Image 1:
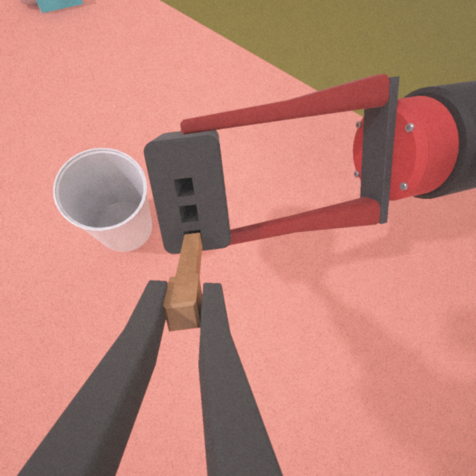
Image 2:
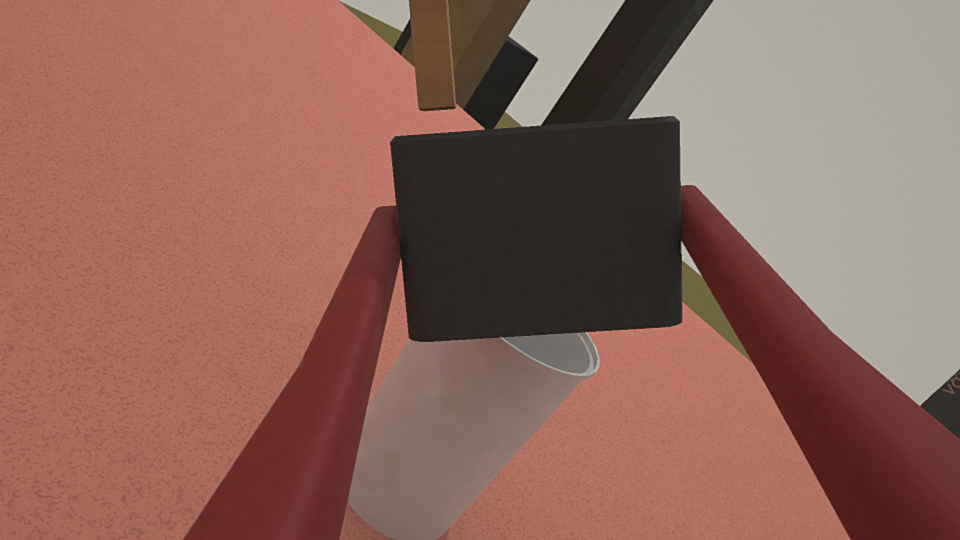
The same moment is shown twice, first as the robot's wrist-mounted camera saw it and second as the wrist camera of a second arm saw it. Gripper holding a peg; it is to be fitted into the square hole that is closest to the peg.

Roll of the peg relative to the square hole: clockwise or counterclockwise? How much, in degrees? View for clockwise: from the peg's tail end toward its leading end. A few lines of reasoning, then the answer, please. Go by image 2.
Across its leading end, its midline runs from (422, 111) to (453, 108)
Matched to the square hole, that would run from (422, 111) to (453, 108)
So it's rolled about 0°
So: 0 degrees
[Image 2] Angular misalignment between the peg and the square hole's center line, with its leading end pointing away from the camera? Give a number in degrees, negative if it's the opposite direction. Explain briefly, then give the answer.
Leading end at (438, 110)
20 mm back along its center line: (429, 13)
If it were straight, that would be at (430, 13)
The difference has a component of 0.1 px toward the camera
At about 0.8 px/mm, that's 0.1 / 0.8 = 0.1 mm
Its tail end leans asin(0.1 / 20) = 0° that way
So: 0
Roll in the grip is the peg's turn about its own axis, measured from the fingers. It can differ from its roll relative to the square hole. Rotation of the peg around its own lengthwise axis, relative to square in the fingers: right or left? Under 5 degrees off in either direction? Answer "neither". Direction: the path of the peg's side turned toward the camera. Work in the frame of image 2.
right
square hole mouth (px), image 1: (193, 238)
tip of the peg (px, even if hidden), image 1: (193, 240)
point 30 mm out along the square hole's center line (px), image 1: (188, 266)
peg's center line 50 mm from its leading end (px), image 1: (185, 297)
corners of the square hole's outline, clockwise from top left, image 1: (183, 231), (200, 229), (202, 245), (186, 247)
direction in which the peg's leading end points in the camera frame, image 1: [-0.06, -0.39, 0.92]
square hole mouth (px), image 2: (435, 133)
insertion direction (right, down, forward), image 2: [0.07, 0.98, 0.20]
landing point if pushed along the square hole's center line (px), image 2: (439, 132)
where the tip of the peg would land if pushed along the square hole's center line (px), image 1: (194, 236)
